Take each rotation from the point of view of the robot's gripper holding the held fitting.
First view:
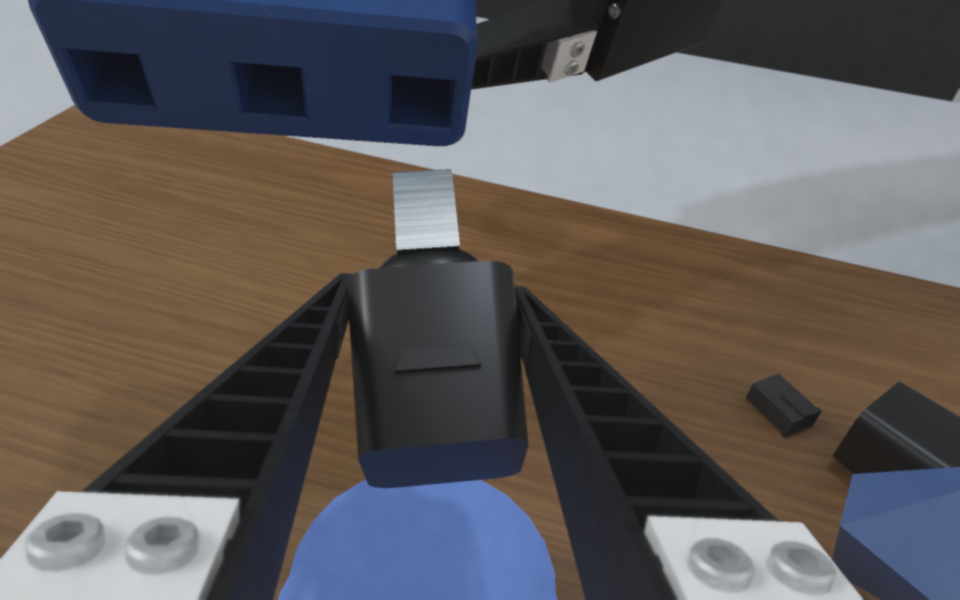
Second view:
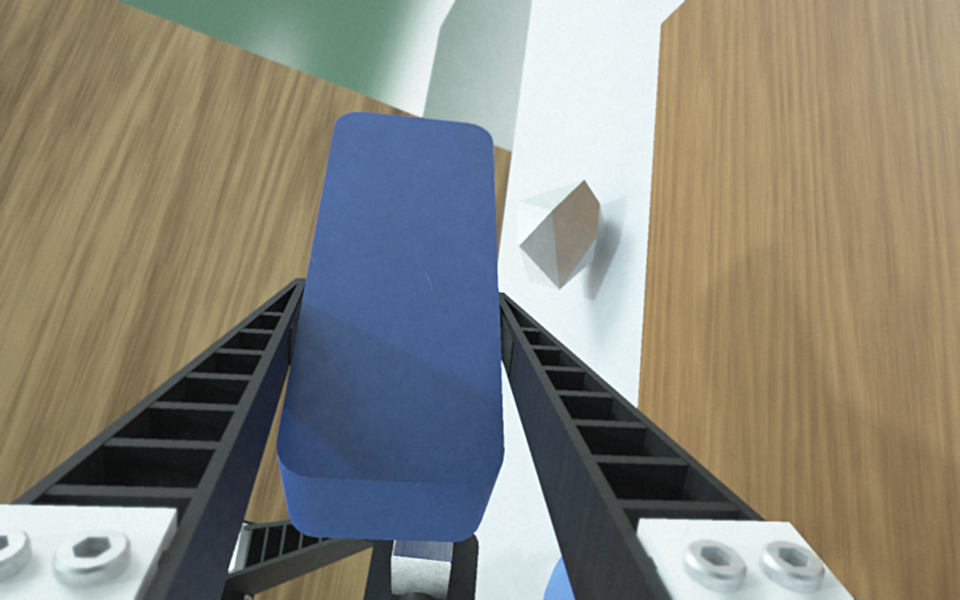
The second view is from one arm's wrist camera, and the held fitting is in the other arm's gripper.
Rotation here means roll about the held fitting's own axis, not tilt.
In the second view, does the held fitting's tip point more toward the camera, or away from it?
toward

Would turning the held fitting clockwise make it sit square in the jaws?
yes

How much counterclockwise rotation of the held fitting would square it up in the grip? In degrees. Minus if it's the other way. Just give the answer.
-5
